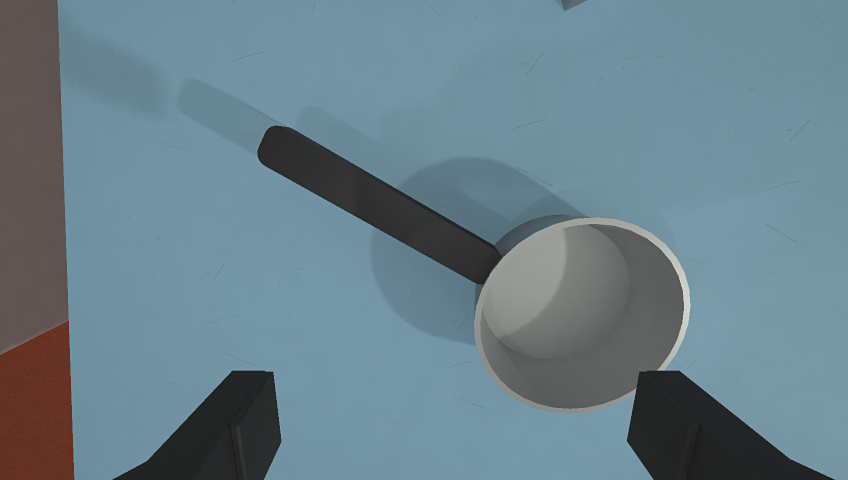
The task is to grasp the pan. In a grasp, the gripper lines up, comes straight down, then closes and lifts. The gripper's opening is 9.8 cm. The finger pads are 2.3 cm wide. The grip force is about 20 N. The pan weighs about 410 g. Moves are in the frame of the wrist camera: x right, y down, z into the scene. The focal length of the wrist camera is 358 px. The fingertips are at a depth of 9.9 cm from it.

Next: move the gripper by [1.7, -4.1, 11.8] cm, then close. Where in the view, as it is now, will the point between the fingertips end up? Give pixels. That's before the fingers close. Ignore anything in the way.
[466, 249]

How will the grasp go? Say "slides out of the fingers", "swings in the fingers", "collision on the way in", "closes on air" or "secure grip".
swings in the fingers

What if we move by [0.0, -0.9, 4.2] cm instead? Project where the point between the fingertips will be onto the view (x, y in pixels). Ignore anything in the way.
[446, 334]

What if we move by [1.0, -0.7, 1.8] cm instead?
[482, 359]

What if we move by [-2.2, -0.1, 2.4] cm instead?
[385, 370]

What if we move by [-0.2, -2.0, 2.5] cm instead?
[443, 314]

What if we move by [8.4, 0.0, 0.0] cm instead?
[758, 406]

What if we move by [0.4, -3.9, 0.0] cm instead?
[468, 265]

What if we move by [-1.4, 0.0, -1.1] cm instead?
[402, 426]

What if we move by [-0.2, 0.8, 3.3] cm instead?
[441, 388]
